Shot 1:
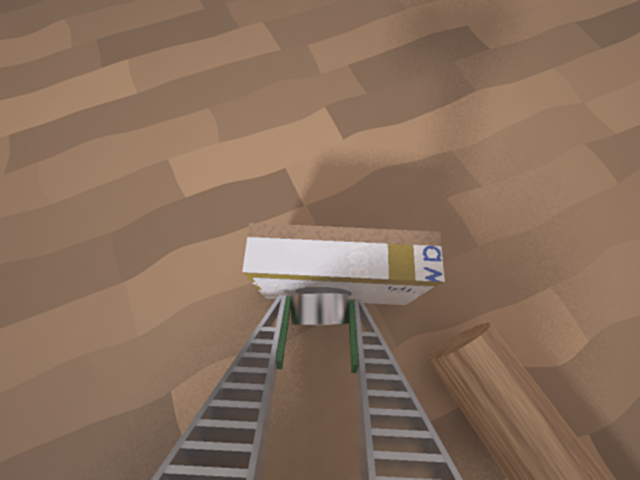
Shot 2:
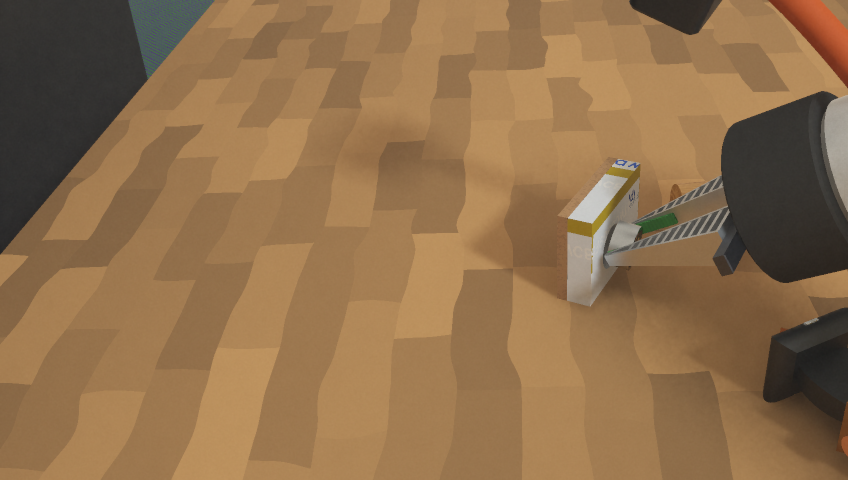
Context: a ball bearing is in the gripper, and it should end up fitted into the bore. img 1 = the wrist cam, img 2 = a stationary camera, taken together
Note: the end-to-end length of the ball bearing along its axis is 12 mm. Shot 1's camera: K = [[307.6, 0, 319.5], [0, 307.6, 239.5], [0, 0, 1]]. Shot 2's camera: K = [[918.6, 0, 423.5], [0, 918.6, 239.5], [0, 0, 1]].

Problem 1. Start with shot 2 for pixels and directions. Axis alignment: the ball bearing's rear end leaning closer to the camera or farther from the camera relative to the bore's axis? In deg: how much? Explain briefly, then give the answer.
If it were straight, the ball bearing would be seen about 73° from end-on
It's seen about 81° from end-on
Its rear end leans 81 - 73 = 8° farther from the camera, so its leading end points closer to the camera
Answer: 8° farther
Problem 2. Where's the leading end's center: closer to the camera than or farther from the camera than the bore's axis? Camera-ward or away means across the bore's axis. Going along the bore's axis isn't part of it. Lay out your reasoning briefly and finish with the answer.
Shot 2: leading end at (614, 242), bore at (611, 246)
Shot 1: leading end at (319, 295), bore at (323, 292)
Let g be the gap along the axis, d the offset away from shot 2's camera, and s the offset downward in shot 2
s ≈ -2.4 mm
In shot 2 it looks 0.8 mm out along the axis: 0.96 g + 0.29 d = 0.8
In shot 1 it looks -1.7 mm across the axis (right is positive): 0.82 d - 0.57 s = -1.7
Solving: g = 2.0 mm, d = -3.7 mm
Answer: closer
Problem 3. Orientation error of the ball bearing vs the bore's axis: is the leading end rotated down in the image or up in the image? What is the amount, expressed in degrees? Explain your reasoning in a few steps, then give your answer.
Leading end at (614, 242)
10 mm back along its center line: (632, 247)
If it were straight, that would be at (632, 246)
The difference has a component of 1.4 px down in the image
At about 1.95 px/mm, that's 1.4 / 1.95 = 0.7 mm
Its rear end leans asin(0.7 / 10) = 4° that way, so its leading end points up in the image
Answer: 4° up
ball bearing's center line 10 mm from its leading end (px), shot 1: (319, 320)
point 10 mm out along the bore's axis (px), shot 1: (322, 316)
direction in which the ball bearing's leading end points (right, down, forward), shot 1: [-0.02, -0.97, 0.23]
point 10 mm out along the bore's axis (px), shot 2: (629, 250)
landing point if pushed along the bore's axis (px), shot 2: (610, 241)
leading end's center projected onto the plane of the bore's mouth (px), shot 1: (319, 290)
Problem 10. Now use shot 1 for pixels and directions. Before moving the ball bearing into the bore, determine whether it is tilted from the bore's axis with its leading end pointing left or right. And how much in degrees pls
4° left
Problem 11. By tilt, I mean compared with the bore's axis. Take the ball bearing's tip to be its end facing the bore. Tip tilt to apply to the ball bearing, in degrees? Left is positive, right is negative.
-4°
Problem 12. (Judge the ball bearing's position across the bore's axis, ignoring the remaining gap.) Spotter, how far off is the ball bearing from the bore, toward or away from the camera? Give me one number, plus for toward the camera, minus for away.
+4.0 mm
